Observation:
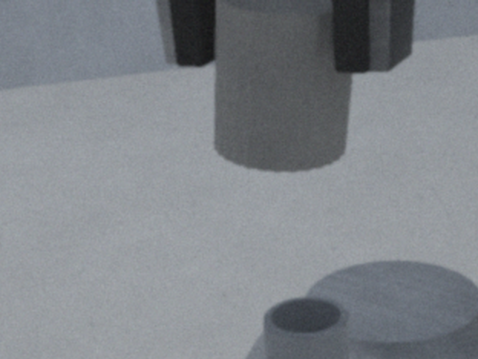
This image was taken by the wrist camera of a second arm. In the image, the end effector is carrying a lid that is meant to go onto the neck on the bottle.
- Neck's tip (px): [305, 315]
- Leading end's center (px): [279, 145]
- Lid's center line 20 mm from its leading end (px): [285, 32]
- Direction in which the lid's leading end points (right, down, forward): [0.00, 0.79, 0.61]
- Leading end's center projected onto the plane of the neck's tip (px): [287, 313]
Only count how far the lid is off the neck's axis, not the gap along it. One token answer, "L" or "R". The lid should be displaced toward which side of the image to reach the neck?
R
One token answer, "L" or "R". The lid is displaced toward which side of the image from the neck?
L
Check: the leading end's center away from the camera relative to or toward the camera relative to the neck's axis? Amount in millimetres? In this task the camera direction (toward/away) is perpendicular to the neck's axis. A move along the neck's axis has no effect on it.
Away, 1.2 mm
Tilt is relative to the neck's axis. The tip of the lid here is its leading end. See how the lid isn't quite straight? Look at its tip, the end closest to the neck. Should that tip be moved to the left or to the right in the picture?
Right
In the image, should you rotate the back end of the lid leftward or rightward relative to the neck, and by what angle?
Leftward, 6°
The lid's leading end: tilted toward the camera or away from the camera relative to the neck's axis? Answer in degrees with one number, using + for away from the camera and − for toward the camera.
+2
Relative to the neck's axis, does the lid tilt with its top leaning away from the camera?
No
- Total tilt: 6°
